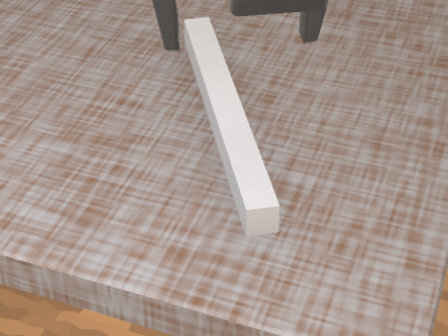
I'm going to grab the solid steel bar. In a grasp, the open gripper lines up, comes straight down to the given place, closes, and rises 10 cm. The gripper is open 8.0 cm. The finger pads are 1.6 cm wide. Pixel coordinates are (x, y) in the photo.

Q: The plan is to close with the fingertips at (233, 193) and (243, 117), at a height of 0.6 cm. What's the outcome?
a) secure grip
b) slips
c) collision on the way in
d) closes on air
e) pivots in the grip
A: c
